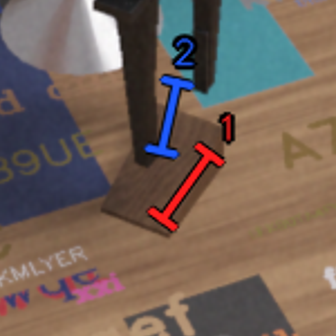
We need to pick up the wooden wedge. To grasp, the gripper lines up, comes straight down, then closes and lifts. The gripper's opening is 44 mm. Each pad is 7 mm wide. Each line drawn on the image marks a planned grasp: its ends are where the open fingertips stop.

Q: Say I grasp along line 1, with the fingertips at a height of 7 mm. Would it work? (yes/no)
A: no
